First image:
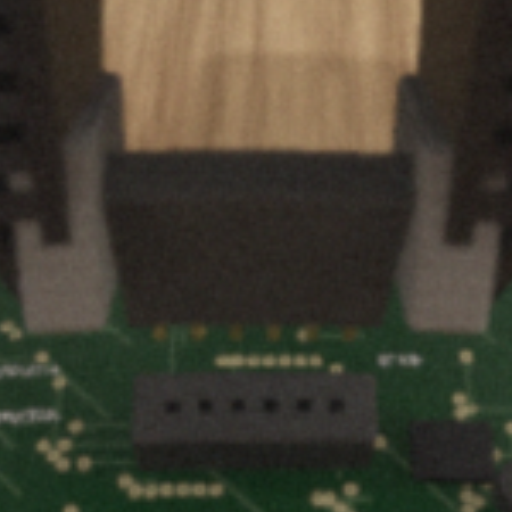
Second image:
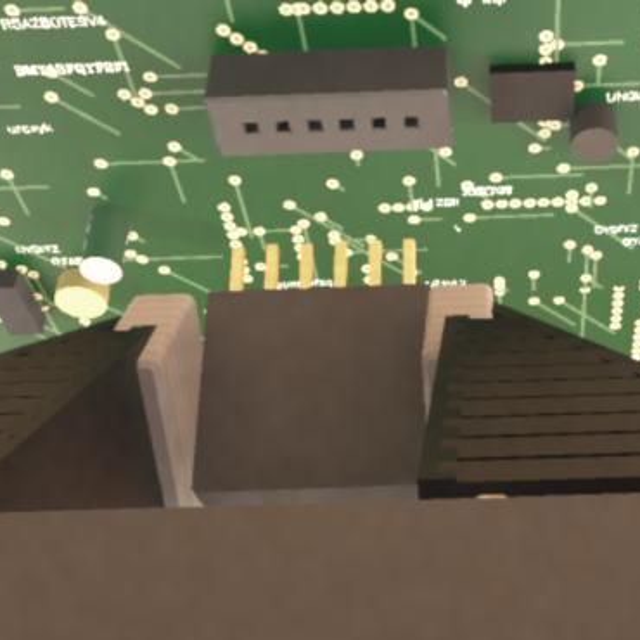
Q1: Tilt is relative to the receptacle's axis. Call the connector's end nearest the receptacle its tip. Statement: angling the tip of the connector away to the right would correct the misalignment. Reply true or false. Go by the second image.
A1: true
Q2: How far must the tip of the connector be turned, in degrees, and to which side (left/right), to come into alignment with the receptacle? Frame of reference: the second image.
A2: 2 degrees, right
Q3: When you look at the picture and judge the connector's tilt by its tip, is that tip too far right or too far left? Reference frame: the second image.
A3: The tip is too far left.
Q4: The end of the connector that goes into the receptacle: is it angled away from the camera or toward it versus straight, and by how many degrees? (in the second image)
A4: Toward the camera, 7°
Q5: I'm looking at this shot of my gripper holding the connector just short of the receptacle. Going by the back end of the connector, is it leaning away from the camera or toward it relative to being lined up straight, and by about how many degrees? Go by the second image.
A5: Away from the camera, 7°
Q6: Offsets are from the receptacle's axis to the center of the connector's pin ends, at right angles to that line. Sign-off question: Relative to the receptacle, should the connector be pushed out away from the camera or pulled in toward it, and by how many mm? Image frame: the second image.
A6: In toward the camera, 1.2 mm
